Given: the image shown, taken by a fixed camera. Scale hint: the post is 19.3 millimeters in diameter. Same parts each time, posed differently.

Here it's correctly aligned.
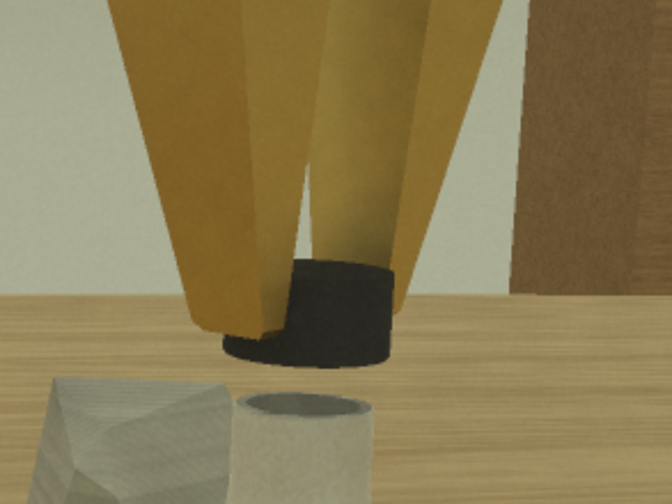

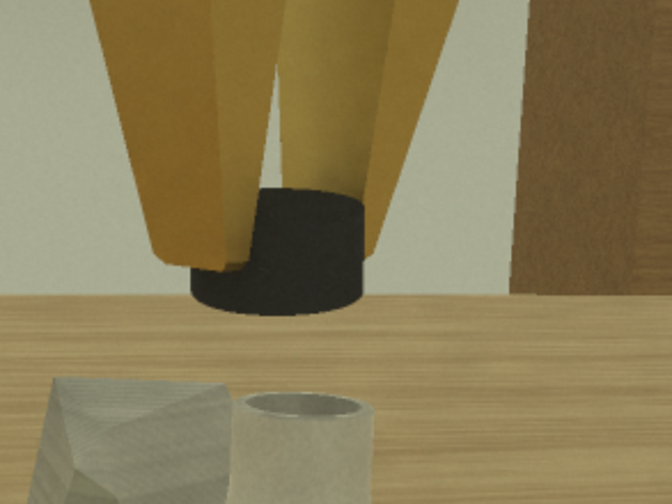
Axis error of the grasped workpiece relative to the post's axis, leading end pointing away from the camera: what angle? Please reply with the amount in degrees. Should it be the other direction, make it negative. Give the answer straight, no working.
7.5
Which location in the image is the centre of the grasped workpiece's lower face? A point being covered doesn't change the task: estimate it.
(277, 293)
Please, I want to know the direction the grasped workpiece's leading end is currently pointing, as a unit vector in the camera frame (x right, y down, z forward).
[0.00, 0.94, 0.35]

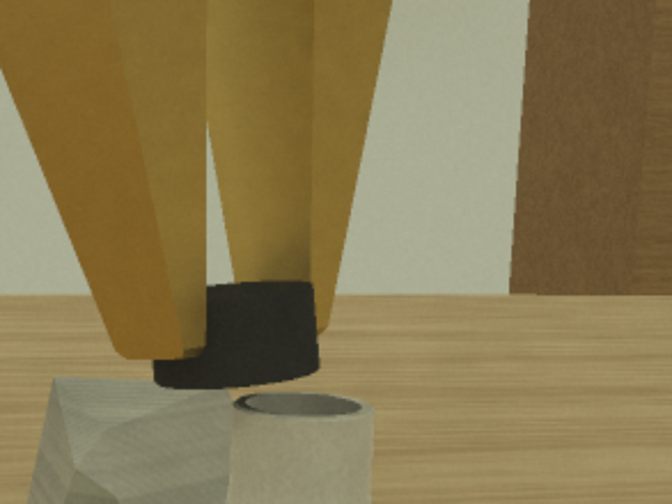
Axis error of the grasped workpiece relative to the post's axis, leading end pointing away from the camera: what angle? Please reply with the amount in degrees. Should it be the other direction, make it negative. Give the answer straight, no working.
-1.7
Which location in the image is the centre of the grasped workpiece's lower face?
(237, 375)
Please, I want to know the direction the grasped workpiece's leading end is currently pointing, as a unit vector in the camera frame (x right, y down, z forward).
[0.08, 0.98, 0.19]

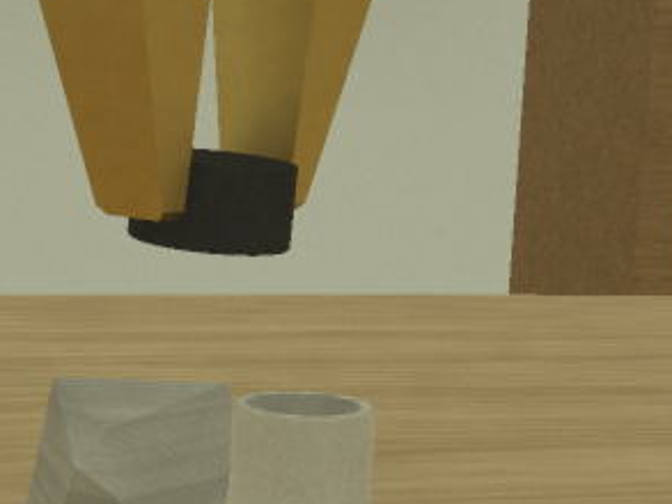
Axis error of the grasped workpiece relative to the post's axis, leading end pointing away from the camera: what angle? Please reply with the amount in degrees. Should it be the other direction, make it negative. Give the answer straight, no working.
1.9
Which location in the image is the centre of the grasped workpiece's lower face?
(208, 241)
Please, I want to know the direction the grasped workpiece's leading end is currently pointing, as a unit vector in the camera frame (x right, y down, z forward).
[-0.11, 0.96, 0.25]

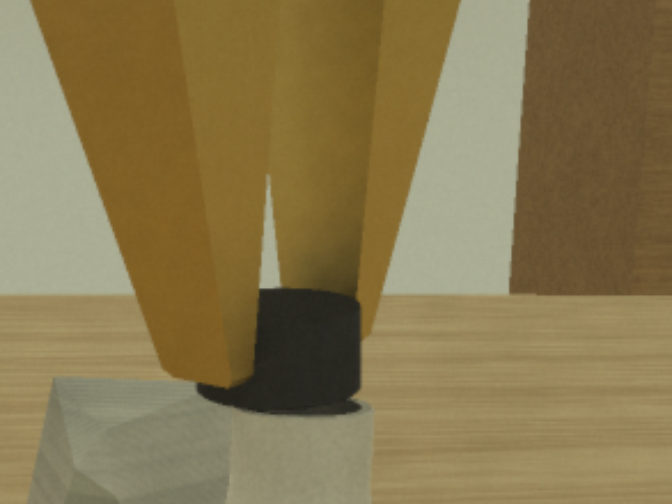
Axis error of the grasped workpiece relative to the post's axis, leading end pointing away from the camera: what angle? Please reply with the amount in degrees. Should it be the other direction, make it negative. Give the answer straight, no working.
4.9
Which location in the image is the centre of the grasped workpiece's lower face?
(278, 388)
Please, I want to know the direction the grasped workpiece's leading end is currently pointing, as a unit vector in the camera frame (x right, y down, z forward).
[0.01, 0.95, 0.31]
